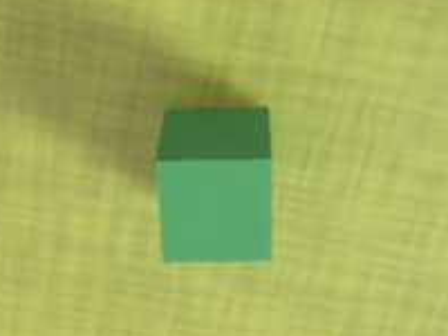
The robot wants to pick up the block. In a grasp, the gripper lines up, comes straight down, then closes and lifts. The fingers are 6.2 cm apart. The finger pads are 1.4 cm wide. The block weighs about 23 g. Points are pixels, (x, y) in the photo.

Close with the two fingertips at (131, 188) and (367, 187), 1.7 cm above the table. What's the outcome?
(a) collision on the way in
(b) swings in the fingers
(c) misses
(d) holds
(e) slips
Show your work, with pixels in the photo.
Way in: clear.
The fingers overlap it by 1.3 cm from their tips.
Width at the pads: 2.8 cm
Once gripped, the pads press on it head-on.
Weight: about 23 g
Center of mass: (217, 182), 0.1 cm horizontally from the middle of where it's gripped
The pads can hold that.
Answer: d
